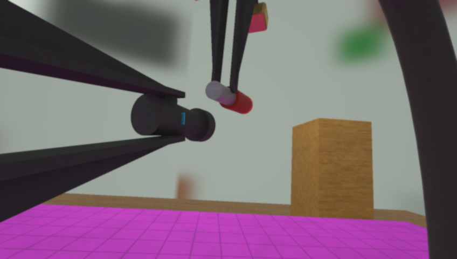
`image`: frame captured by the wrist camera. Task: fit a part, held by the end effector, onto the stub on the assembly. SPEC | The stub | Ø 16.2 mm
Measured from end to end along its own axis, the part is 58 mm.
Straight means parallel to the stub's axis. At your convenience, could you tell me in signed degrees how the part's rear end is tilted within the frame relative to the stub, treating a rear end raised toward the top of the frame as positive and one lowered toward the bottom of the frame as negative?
+3°

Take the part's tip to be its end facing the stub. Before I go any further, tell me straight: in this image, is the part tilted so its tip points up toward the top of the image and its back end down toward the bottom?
No

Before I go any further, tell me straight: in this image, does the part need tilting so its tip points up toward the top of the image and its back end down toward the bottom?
Yes

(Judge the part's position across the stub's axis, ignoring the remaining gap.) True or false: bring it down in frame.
False

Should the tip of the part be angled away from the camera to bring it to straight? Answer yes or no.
yes

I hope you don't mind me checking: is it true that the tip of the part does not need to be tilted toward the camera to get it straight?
Yes
